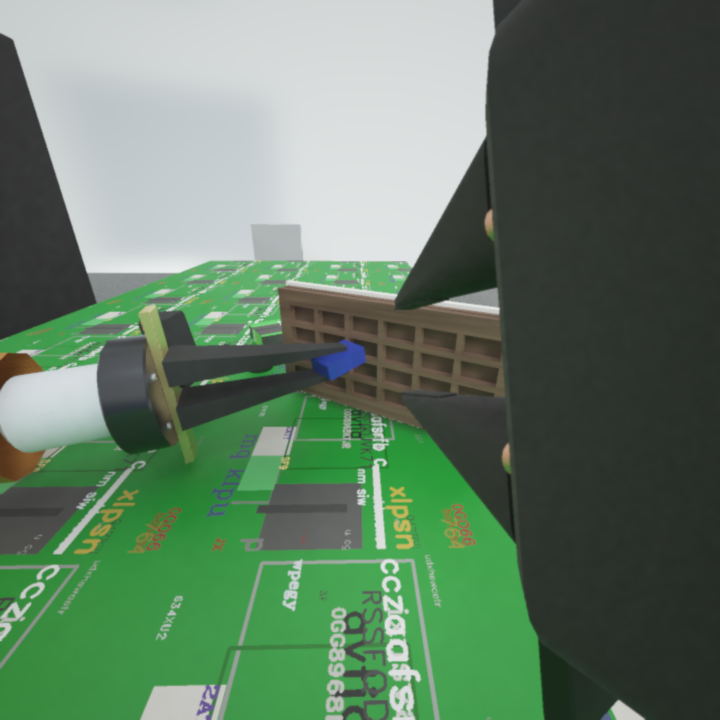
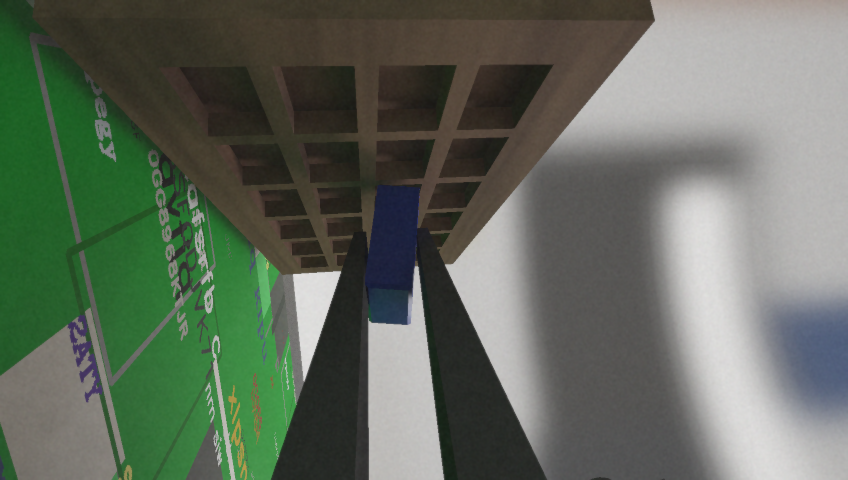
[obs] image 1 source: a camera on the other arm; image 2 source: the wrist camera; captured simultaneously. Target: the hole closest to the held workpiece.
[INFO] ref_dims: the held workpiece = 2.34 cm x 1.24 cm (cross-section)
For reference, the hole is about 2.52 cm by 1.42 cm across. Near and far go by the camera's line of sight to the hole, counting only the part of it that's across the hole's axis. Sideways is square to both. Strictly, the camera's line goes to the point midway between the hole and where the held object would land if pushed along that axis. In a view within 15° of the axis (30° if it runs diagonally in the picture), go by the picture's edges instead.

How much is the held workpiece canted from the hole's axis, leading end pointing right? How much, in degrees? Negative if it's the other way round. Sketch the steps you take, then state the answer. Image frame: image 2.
Leading end at [399, 208]
30 mm back along its center line: [390, 292]
If it were straight, that would be at [406, 302]
The difference has a component of 14.5 px left
At about 3.45 px/mm, that's 14.5 / 3.45 = 4.2 mm
Its rear end leans asin(4.2 / 30) = 8° that way, so its leading end points right
Final answer: +8

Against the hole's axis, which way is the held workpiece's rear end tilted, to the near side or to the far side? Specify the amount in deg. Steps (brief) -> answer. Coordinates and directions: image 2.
If it were straight, the held workpiece would be seen about 72° from end-on
It's seen about 52° from end-on
Its rear end leans 72 - 52 = 20° to the near side, so its leading end points to the far side
Final answer: 20 deg to the near side

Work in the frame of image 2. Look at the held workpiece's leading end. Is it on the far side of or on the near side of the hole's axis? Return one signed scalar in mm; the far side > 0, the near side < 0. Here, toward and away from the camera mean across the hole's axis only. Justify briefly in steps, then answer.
Image 2: leading end at [399, 208], hole at [396, 198]
Image 1: leading end at [355, 349], hole at [363, 349]
Let g be the gap along the axis, d the offset away from image 2's camera, and s the offset to the right in image 2
s ≈ 0.6 mm
In image 2 it looks 2.9 mm out along the axis: 0.94 g + 0.33 d = 2.9
In image 1 it looks 5.1 mm out along the axis: 0.59 g - 0.66 d - 0.46 s = 5.1
Solving: g = 4.5 mm, d = -4.1 mm
Final answer: -4.1

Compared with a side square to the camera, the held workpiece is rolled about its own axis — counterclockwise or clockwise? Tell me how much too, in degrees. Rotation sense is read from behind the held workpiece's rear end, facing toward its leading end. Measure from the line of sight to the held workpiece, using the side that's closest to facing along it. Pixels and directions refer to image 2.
3 deg counterclockwise

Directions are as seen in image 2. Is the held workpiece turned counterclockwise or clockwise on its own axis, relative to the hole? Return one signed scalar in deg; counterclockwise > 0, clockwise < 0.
+3

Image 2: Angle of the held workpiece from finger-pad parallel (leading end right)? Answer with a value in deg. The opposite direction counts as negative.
+8
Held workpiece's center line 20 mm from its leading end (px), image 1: [335, 360]
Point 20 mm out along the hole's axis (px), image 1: [349, 357]
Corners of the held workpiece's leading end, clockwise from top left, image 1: [346, 340], [363, 347], [365, 359], [348, 352]
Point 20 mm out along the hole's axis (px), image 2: [401, 258]
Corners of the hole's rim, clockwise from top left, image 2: [375, 185], [422, 183], [414, 210], [374, 212]
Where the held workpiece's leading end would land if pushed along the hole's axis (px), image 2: [398, 194]
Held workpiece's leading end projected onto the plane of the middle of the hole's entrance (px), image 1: [358, 347]
